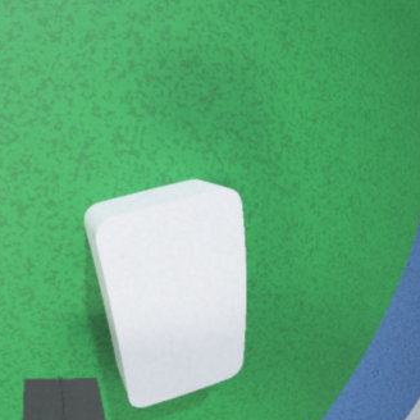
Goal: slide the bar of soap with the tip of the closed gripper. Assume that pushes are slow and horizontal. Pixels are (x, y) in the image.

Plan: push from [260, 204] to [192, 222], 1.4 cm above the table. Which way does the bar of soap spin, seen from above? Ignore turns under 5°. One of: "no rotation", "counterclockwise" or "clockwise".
counterclockwise
